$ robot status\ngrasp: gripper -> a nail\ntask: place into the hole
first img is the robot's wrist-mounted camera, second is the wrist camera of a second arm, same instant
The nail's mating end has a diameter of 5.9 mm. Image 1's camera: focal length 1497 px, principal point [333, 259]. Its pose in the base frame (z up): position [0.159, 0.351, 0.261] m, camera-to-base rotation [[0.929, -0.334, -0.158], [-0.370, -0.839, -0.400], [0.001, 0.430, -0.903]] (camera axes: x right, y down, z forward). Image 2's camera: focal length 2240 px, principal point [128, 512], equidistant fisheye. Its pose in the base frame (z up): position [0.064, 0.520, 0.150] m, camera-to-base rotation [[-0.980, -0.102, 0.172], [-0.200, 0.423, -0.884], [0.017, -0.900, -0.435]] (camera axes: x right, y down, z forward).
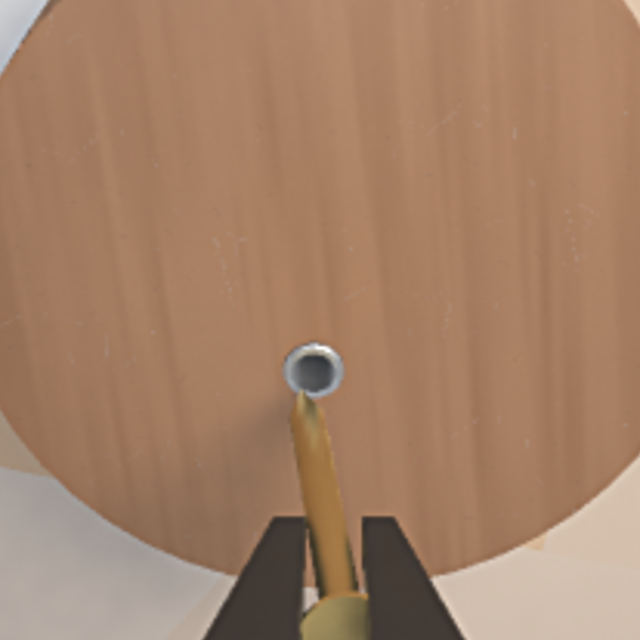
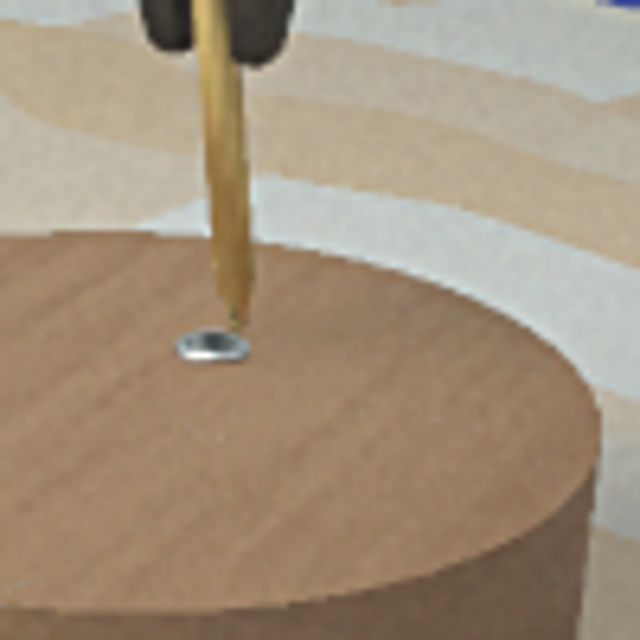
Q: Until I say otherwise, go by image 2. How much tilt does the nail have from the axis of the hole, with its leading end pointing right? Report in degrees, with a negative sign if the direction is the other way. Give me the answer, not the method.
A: 6

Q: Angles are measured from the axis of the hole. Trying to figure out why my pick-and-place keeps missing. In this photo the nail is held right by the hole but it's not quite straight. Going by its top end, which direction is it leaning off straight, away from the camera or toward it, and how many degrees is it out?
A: Away from the camera, 2°

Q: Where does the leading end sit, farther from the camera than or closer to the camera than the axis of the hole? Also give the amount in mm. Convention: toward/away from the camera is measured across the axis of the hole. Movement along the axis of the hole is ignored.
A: farther, 2.2 mm

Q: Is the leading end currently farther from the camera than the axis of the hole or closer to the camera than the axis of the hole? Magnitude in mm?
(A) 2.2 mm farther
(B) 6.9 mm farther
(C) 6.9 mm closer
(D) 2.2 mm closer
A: A
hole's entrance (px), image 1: [313, 373]
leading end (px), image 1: [302, 392]
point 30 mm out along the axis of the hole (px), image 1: [311, 469]
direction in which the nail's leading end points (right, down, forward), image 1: [-0.11, -0.41, 0.91]
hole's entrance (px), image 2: [212, 342]
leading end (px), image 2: [239, 336]
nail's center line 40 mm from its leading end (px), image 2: [218, 57]
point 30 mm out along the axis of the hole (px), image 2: [219, 135]
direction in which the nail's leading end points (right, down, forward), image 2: [0.08, 0.91, 0.40]
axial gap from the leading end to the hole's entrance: 0.2 mm
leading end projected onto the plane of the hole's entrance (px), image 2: [239, 337]
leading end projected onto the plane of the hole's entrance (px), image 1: [302, 391]
